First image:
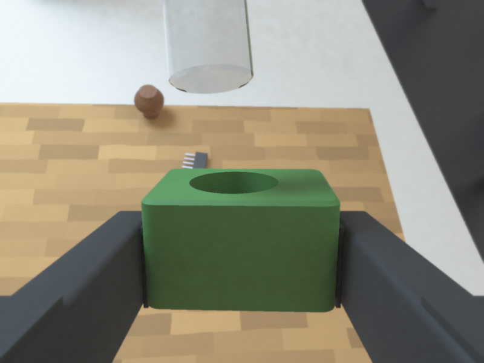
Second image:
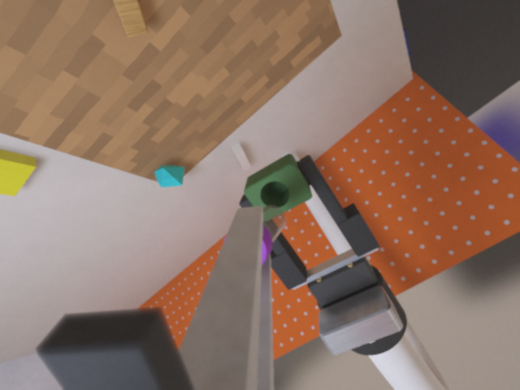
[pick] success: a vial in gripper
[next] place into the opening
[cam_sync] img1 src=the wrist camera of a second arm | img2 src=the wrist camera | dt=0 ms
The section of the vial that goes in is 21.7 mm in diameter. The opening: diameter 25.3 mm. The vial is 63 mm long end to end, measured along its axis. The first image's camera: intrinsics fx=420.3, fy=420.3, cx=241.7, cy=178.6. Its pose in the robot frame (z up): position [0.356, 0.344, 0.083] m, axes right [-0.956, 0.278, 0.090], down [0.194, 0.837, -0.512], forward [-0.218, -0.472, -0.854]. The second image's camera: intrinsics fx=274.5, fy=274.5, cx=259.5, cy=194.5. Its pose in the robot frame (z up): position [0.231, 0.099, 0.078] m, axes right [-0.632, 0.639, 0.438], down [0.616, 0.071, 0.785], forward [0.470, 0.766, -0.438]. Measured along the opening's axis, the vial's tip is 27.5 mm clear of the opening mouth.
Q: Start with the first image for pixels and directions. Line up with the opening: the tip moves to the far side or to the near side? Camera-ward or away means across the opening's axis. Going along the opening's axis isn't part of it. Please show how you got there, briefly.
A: The first image: tip at (211, 82), opening at (233, 181)
The second image: tip at (272, 218), opening at (274, 195)
Let g be the gap along the axis, d the offset away from the first image's camera, and s the offset to the right in the first image
s ≈ -5.5 mm
In the first image it looks 25.4 mm out along the axis: 0.97 g + 0.25 d + 0.01 s = 25.4
In the second image it looks 18.2 mm out along the axis: 0.42 g - 0.73 d - 0.54 s = 18.2
Solving: g = 27.5 mm, d = -5.0 mm
Answer: far side
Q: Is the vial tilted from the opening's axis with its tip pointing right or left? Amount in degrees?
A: 4 degrees right
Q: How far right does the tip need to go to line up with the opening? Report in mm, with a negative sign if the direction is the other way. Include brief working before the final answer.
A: Tip at (211, 82), opening at (233, 181)
Gap along the axis ≈ 27.5 mm
Pushed straight in, it lands at (214, 186)
Its miss has a component of 20.0 px left
Scale that way ≈ 3.6 px/mm
Offset = 20.0 / 3.6 = 5.6 mm
Answer: 5.6
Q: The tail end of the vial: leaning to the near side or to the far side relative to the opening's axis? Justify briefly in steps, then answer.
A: If it were straight, the vial would be seen about 89° from end-on
It's seen about 107° from end-on
Its tail end leans 107 - 89 = 18° to the far side, so its tip points to the near side
Answer: far side
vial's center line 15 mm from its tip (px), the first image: (207, 26)
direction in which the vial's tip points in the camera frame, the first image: [0.09, 0.99, -0.08]
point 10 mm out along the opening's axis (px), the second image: (274, 200)
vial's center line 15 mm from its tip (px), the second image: (267, 224)
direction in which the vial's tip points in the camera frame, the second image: [0.30, -0.20, 0.93]
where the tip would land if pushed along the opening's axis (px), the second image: (273, 202)
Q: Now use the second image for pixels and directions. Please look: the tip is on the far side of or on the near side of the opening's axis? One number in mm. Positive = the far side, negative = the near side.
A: 7.3
